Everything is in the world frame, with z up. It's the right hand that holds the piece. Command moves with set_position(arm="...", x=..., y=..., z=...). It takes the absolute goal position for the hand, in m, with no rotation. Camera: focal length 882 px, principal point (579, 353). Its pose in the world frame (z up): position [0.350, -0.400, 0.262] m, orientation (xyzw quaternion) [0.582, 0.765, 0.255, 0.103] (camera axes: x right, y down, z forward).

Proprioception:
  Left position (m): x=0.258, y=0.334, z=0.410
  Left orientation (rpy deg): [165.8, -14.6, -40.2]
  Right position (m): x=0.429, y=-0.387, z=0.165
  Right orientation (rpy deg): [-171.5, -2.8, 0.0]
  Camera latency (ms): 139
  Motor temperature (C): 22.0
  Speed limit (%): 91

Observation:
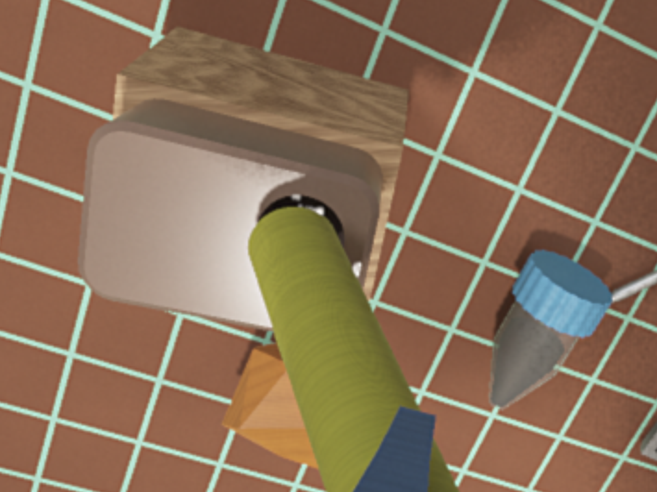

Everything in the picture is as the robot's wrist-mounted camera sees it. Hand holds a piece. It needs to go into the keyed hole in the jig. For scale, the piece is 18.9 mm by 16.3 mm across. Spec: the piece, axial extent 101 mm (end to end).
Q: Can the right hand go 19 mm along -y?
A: set_position(arm="right", x=0.429, y=-0.406, z=0.165)

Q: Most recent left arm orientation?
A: [165.8, -14.6, -40.2]
